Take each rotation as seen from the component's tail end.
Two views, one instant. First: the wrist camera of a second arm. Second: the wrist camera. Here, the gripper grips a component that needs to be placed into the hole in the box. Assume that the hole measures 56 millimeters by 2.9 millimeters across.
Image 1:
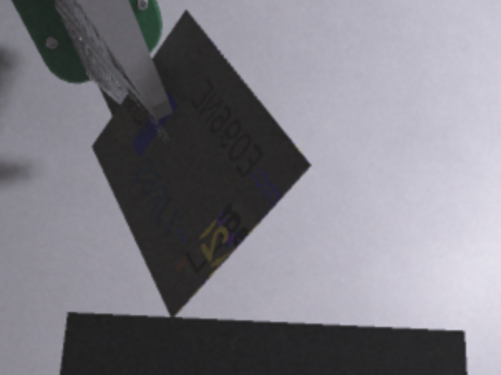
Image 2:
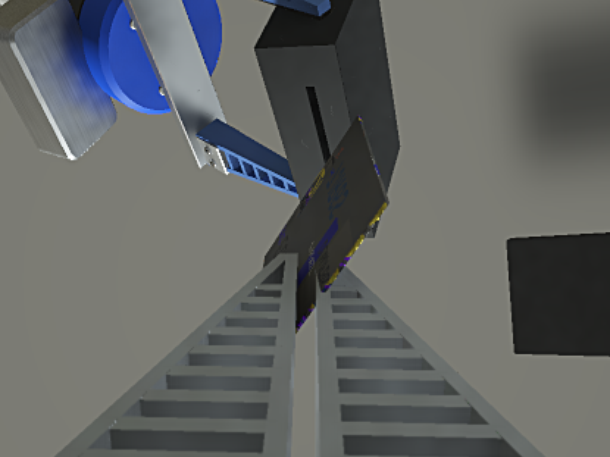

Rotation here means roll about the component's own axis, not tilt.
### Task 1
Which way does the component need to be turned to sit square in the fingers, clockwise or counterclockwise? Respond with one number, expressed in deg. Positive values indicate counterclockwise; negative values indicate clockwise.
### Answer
+32
